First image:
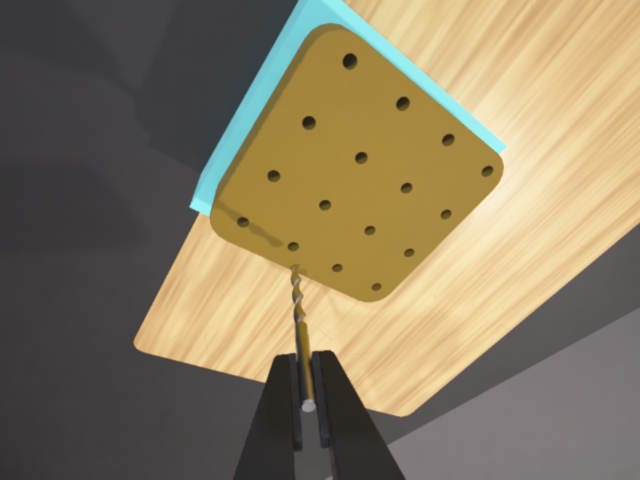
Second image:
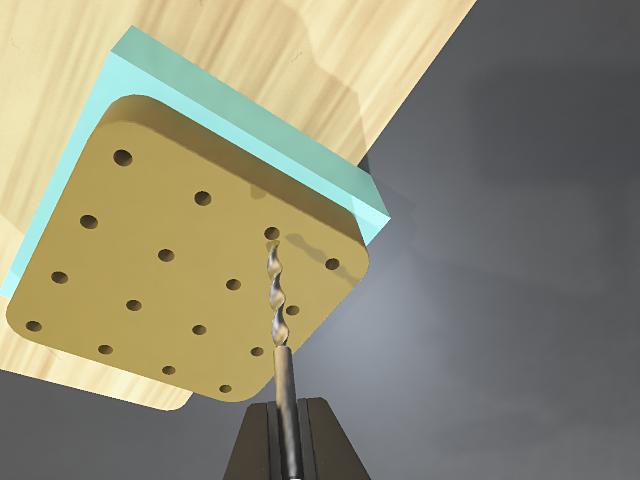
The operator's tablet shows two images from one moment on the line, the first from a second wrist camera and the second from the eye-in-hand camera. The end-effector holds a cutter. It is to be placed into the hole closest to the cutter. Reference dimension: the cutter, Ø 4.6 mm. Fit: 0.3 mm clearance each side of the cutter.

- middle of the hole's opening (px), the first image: (293, 246)
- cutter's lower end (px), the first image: (295, 266)
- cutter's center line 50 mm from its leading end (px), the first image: (303, 349)
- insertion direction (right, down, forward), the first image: [-0.13, -0.57, 0.81]
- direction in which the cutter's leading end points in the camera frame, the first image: [-0.14, -0.45, 0.88]
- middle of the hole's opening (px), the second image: (272, 233)
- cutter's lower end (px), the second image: (272, 242)
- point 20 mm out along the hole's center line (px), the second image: (275, 271)
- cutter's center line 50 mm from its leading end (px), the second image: (285, 389)
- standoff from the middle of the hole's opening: 9.8 mm
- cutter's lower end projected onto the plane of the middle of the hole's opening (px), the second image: (271, 225)
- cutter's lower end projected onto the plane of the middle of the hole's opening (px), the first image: (293, 252)

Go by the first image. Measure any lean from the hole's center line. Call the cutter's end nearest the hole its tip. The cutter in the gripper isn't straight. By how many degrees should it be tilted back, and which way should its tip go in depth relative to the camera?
8°, tip toward the camera

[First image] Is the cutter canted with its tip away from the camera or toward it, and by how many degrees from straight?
Tip away from the camera, 8°

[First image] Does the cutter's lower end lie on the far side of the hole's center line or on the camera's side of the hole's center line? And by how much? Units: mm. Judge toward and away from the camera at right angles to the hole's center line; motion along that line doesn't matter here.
far side, 3.2 mm

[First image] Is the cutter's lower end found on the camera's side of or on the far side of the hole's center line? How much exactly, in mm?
far side, 3.2 mm
